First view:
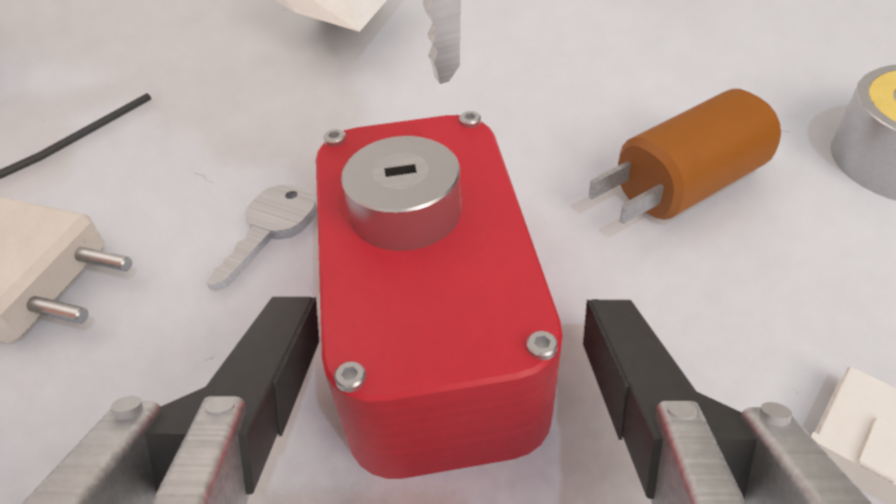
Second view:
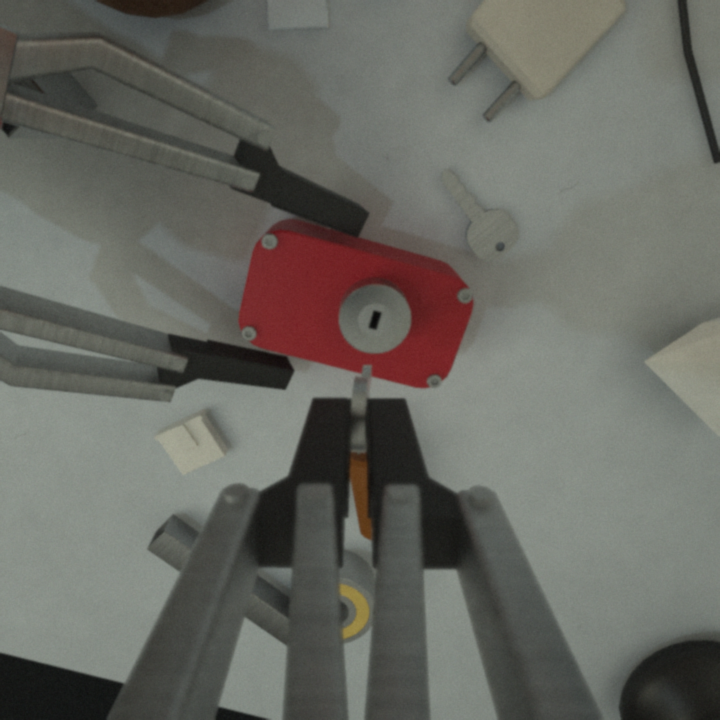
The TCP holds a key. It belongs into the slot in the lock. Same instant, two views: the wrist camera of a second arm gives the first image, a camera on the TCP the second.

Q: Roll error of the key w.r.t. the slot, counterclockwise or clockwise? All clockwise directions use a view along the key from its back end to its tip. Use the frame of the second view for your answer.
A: Counterclockwise
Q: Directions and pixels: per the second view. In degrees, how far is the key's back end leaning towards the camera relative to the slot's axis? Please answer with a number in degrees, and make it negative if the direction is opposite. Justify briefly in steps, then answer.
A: If it were straight, the key would be seen about 22° from end-on
It's seen about 23° from end-on
Its back end leans 23 - 22 = 1° farther from the camera, so its tip points closer to the camera
So: -1
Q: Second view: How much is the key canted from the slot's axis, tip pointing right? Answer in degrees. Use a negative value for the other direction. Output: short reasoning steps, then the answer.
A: Tip at (367, 367)
30 mm back along its center line: (361, 407)
If it were straight, that would be at (371, 406)
The difference has a component of 9.6 px left
At about 3.5 px/mm, that's 9.6 / 3.5 = 2.7 mm
Its back end leans asin(2.7 / 30) = 5° that way, so its tip points right
So: 5
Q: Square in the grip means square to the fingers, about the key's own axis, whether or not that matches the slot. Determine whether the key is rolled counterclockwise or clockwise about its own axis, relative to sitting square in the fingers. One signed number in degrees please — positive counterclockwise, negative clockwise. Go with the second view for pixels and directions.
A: 0
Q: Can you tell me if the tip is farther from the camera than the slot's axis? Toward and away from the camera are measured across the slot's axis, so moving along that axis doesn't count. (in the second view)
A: Yes
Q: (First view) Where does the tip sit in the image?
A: (441, 79)
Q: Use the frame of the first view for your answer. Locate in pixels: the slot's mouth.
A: (400, 170)
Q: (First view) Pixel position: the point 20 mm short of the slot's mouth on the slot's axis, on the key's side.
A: (390, 92)
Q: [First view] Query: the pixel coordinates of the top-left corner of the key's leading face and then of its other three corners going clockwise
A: (434, 76), (443, 74), (449, 81), (439, 84)
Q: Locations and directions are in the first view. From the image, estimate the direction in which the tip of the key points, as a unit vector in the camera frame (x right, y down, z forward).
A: [0.00, 0.64, 0.77]
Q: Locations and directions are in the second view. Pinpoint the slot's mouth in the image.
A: (375, 320)
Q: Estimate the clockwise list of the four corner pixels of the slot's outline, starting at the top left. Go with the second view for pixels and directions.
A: (373, 310), (382, 312), (376, 330), (368, 327)
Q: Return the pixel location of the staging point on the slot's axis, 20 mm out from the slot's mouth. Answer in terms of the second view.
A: (377, 337)
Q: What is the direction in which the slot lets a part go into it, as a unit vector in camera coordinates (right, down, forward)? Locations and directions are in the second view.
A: [-0.01, -0.35, 0.94]
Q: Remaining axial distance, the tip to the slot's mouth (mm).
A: 21.8 mm
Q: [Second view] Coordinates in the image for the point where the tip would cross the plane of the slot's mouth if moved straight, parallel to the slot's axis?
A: (365, 345)
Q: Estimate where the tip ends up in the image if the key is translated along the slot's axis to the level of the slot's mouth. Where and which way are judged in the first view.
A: (447, 165)
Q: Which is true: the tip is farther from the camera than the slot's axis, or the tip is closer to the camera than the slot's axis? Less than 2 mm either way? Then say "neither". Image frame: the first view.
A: neither
